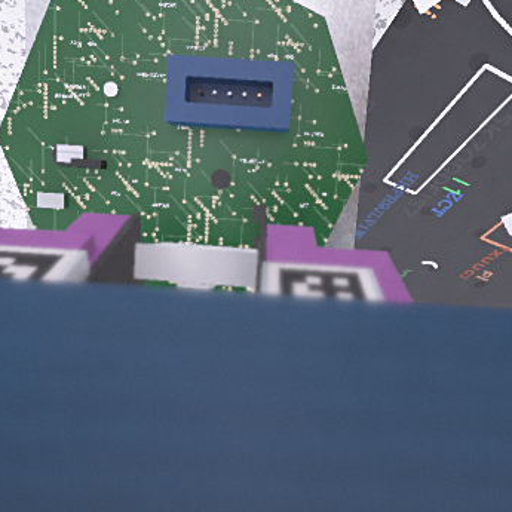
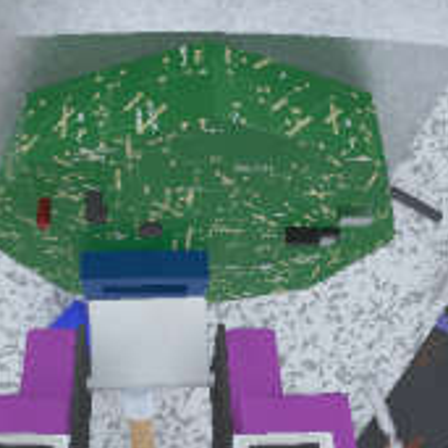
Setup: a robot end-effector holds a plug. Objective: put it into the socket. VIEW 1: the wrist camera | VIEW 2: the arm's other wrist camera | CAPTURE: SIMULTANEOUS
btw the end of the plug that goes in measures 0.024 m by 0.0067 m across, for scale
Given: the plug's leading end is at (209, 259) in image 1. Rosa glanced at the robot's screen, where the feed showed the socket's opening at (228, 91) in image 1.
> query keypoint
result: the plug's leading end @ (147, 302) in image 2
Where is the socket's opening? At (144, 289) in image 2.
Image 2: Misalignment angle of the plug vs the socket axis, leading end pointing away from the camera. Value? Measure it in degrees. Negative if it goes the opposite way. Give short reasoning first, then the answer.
If it were straight, the plug would be seen about 71° from end-on
It's seen about 75° from end-on
Its back end leans 75 - 71 = 4° away from the camera, so its leading end points towards the camera
Answer: -4

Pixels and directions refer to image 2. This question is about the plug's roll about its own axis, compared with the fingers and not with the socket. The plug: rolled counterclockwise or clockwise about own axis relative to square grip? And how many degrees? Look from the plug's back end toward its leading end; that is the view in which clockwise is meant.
Clockwise, 1 degree

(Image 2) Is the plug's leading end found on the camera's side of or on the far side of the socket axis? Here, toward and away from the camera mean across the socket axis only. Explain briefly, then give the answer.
Image 2: leading end at (147, 302), socket at (144, 289)
Image 1: leading end at (209, 259), socket at (228, 91)
Let g be the gap along the axis, d the offset away from image 2's camera, and s the offset to the right in image 2
s ≈ 0.6 mm
In image 2 it looks 2.7 mm out along the axis: 0.94 g + 0.34 d = 2.7
In image 1 it looks -34.2 mm out along the axis: 0.23 g + 0.87 d + 0.42 s = -34.2
Solving: g = 19.0 mm, d = -44.6 mm
Answer: Camera's side
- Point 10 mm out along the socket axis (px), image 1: (225, 82)
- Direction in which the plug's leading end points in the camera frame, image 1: [0.03, -0.05, 1.00]
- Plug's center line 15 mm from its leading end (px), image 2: (150, 373)
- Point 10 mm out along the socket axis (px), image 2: (145, 323)
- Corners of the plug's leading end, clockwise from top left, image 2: (89, 300), (206, 296), (203, 304), (91, 308)
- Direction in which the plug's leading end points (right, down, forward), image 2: [-0.04, -0.96, 0.27]
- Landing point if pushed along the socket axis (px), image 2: (146, 220)
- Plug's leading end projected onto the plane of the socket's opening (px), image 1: (218, 249)
